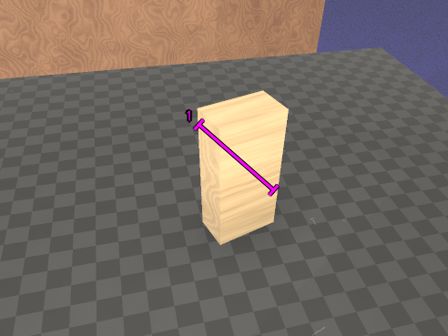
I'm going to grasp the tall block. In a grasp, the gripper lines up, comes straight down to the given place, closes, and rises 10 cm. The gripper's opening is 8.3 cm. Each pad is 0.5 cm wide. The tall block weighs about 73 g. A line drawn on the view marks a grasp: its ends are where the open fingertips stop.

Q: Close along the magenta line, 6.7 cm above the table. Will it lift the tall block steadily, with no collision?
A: Yes.
